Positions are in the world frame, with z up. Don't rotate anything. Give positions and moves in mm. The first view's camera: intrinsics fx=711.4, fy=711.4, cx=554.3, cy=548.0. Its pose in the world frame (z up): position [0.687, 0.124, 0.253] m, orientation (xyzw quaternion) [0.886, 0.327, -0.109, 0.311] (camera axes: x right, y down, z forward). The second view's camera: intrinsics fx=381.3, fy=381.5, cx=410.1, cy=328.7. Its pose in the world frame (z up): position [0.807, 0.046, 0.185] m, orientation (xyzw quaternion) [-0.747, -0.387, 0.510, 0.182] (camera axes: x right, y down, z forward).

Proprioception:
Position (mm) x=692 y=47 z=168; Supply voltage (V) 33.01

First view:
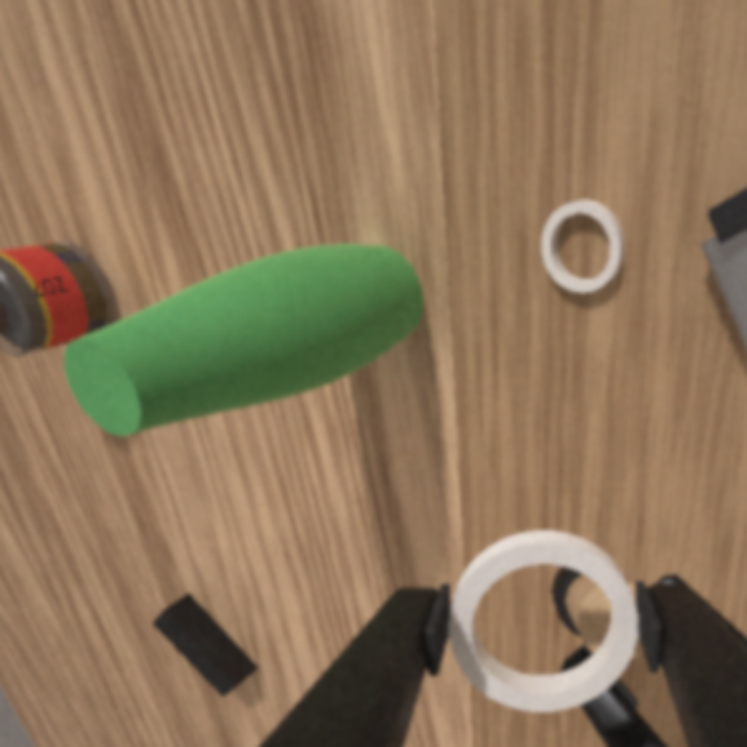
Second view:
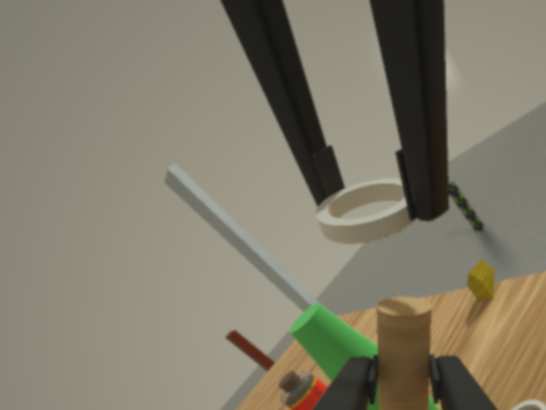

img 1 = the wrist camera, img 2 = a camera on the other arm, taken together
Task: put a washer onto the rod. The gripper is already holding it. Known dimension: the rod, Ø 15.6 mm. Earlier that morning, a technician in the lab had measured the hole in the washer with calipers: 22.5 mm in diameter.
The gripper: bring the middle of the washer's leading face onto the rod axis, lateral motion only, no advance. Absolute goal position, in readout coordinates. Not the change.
x=705 y=53 z=163
